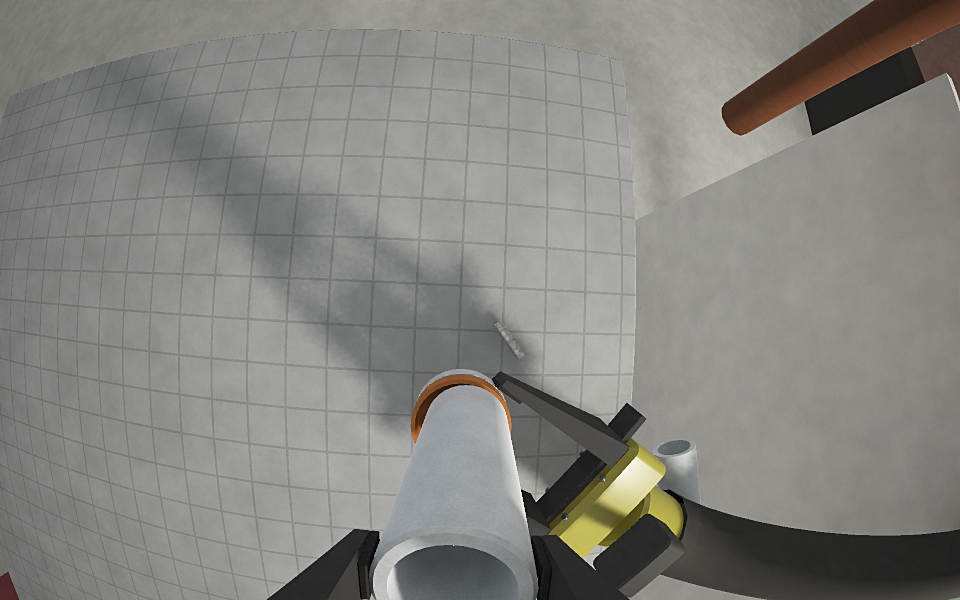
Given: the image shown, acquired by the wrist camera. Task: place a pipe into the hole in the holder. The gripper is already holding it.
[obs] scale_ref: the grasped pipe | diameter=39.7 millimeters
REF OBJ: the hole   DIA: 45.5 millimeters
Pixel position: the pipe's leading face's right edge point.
(507, 424)
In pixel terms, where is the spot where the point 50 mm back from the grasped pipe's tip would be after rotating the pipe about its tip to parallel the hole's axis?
(467, 470)
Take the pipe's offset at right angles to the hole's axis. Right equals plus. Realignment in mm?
-3 mm
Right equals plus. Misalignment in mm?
3 mm
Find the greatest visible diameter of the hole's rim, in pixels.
92 px
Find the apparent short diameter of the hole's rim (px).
84 px
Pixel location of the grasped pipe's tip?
(466, 424)
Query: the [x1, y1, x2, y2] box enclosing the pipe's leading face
[425, 385, 507, 460]
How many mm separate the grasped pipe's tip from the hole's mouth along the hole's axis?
1 mm
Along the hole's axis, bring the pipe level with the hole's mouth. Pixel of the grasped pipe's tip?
(466, 423)
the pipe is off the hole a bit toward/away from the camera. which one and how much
toward, 2 mm
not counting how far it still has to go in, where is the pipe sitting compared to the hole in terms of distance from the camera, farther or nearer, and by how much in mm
nearer, 2 mm
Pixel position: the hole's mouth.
(461, 427)
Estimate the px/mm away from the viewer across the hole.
1.9
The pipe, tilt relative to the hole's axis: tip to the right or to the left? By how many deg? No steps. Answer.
Right, 2°
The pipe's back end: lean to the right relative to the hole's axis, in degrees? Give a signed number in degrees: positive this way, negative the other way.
-2
